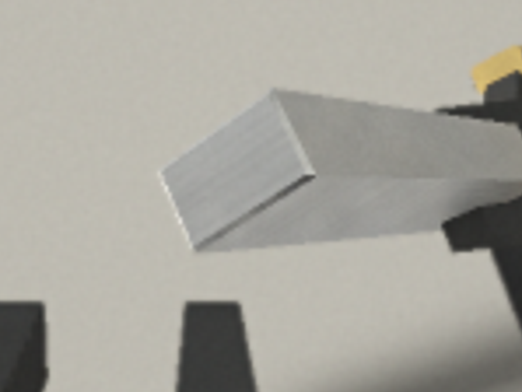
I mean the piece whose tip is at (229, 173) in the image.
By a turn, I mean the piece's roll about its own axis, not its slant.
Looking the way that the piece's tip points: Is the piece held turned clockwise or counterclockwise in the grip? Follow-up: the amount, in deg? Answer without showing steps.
clockwise, 7.4 deg
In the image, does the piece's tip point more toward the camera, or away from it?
toward
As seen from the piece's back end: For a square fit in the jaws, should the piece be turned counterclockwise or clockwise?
counterclockwise
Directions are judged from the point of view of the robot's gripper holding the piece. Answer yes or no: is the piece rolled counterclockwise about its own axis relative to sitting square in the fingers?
no
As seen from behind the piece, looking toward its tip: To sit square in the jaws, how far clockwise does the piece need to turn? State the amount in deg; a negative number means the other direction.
-7.4
